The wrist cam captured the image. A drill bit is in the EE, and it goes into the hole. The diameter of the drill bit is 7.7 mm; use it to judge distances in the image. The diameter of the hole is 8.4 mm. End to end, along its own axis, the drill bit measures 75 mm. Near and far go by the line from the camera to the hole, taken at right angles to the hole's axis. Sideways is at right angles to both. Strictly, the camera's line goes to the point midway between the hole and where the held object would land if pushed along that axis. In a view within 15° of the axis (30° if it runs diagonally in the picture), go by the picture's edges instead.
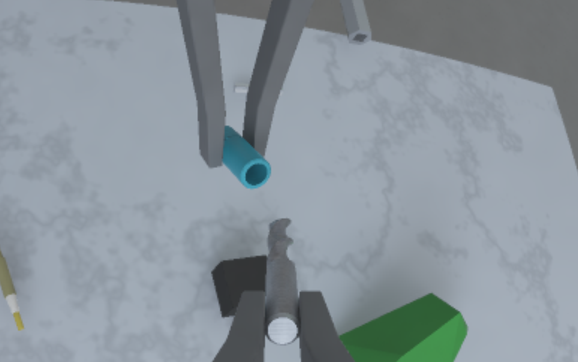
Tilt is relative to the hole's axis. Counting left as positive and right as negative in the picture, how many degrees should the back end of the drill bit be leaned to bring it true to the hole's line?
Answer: -10°

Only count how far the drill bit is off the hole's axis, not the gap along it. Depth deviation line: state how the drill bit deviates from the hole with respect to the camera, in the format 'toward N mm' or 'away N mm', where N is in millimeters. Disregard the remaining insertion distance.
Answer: away 2.9 mm

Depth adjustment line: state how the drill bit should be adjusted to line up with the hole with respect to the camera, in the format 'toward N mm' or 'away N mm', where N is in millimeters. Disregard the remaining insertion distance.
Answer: toward 2.9 mm

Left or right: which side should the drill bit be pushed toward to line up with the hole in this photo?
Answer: right

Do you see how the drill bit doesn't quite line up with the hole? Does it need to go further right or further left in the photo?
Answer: It needs to go further right.

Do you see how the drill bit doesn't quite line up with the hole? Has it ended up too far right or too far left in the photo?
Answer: It's ended up too far left.

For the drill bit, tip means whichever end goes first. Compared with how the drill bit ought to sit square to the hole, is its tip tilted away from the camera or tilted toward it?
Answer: Away from the camera

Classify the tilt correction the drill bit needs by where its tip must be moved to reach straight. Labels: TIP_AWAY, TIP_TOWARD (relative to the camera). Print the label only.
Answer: TIP_TOWARD
